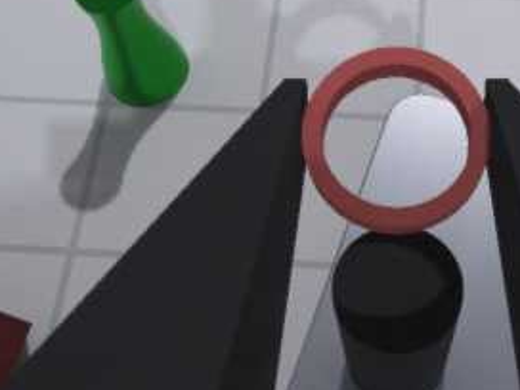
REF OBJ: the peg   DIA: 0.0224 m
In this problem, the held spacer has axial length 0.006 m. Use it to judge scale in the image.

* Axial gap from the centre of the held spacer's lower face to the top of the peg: 14.2 mm
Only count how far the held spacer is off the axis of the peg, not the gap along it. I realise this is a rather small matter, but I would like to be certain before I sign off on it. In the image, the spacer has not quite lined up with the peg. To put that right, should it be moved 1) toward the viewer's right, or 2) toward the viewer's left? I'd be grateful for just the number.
1
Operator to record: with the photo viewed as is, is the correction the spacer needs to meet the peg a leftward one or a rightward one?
Rightward
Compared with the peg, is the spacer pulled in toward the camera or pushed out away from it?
Pushed out
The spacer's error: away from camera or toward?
Away from the camera.
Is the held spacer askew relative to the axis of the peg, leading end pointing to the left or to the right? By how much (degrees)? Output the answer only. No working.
Left, 0.8°
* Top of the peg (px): (397, 287)
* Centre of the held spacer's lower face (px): (395, 144)
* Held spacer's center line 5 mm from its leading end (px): (396, 135)
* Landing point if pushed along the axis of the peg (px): (395, 179)
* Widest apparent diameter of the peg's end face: 132 px
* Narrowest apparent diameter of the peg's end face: 128 px
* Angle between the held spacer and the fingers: 47.0°
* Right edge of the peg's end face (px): (463, 288)
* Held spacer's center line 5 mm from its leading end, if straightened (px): (396, 130)
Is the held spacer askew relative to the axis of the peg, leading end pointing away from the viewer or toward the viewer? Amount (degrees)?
Away, 9.2°
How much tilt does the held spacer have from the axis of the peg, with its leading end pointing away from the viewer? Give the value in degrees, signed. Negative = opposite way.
9.2
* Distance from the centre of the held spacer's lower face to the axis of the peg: 19.9 mm
